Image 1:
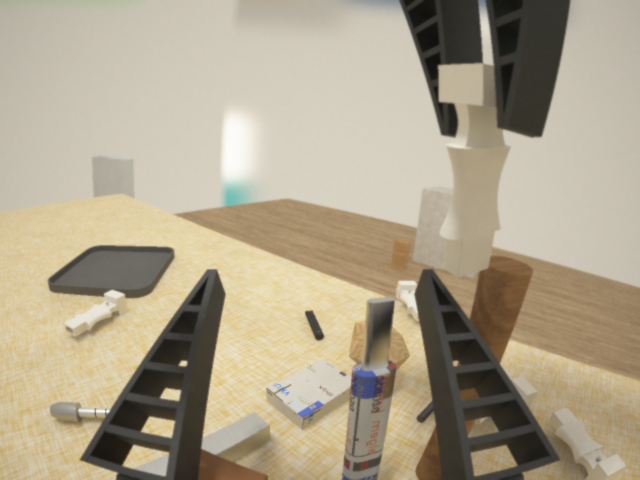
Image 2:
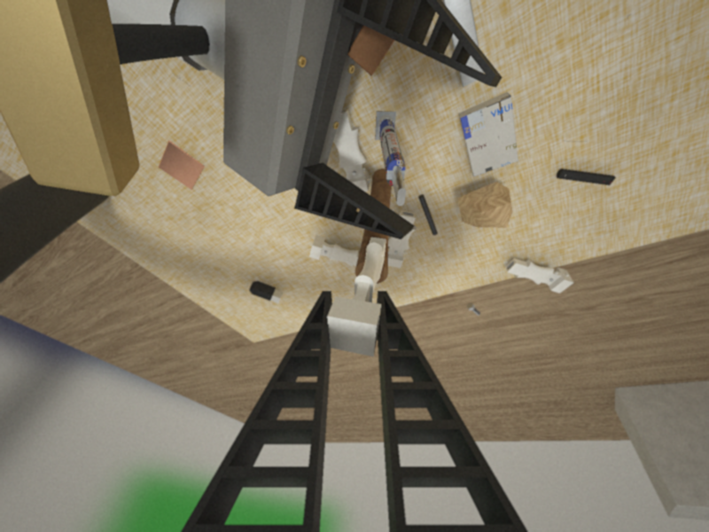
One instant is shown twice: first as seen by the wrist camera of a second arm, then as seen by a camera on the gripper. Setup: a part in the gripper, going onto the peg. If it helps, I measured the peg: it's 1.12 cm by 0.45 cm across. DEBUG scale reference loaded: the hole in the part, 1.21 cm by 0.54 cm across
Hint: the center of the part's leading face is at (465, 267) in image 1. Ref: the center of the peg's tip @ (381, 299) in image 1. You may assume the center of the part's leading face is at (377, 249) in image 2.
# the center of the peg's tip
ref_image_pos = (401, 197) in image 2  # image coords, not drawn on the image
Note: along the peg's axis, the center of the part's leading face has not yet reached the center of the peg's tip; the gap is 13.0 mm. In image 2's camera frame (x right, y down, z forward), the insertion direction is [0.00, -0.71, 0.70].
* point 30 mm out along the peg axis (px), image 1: (386, 216)
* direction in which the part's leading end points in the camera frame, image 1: [0.05, 0.91, 0.42]
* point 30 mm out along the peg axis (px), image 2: (408, 229)
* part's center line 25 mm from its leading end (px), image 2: (370, 273)
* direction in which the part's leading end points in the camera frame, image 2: [0.22, -0.58, 0.79]
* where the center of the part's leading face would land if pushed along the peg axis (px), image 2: (376, 235)
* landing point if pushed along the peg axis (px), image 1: (461, 301)

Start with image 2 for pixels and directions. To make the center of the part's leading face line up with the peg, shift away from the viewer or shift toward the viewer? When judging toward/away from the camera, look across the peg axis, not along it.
toward

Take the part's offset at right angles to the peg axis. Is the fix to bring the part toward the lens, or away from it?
Toward the lens, 24.7 mm.

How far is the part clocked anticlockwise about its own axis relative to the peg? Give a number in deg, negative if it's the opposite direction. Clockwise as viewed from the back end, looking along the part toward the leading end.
0

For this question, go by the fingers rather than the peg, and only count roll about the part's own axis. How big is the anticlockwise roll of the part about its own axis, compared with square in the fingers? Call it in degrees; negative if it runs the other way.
-1

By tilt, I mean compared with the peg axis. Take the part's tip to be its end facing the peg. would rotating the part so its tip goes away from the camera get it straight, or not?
no

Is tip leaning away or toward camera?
away

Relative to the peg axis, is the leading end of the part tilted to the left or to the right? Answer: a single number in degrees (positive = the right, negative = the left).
11

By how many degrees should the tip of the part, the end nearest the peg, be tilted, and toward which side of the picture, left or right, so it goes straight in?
11° to the left

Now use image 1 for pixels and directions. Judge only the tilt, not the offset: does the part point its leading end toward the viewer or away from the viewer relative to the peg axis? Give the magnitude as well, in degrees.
16 degrees away

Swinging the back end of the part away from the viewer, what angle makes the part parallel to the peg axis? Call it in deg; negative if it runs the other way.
16
